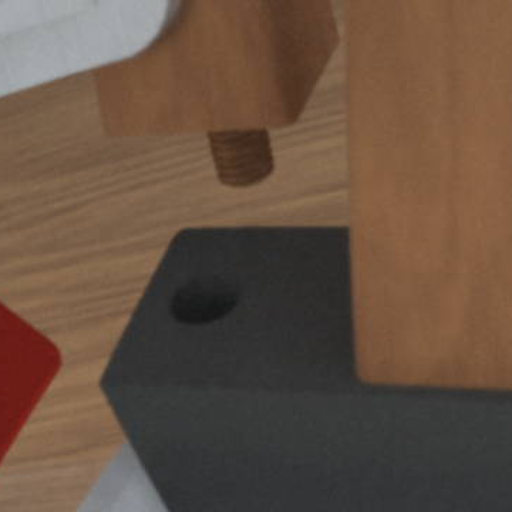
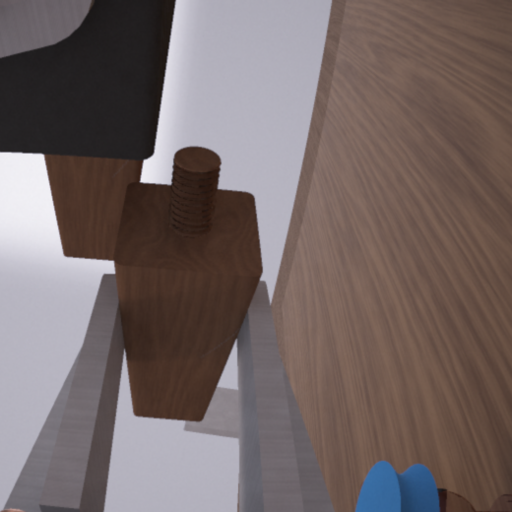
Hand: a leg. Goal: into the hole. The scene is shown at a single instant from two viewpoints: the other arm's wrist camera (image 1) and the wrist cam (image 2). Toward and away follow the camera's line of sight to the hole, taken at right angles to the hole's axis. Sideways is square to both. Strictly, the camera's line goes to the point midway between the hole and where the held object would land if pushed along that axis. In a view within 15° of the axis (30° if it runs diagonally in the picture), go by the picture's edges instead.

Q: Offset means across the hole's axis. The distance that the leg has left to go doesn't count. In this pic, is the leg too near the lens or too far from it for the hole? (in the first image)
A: Too far
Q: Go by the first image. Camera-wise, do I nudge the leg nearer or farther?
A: nearer
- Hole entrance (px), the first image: [205, 298]
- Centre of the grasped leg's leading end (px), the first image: [246, 173]
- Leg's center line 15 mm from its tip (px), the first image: [224, 74]
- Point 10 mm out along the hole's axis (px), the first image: [183, 231]
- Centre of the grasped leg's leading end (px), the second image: [197, 157]
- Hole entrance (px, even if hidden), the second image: [67, 128]
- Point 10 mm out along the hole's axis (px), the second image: [69, 179]
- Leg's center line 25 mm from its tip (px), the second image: [184, 271]
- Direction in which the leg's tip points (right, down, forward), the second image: [0.05, -0.73, -0.69]
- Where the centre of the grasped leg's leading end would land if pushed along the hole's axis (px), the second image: [199, 138]
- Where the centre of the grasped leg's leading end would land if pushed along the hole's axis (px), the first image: [251, 193]
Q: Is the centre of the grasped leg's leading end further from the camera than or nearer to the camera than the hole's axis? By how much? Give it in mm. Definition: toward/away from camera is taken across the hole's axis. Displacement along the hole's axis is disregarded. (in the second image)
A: 2.3 mm nearer
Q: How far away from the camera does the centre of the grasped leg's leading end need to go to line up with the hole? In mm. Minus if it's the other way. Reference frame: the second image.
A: 2.3
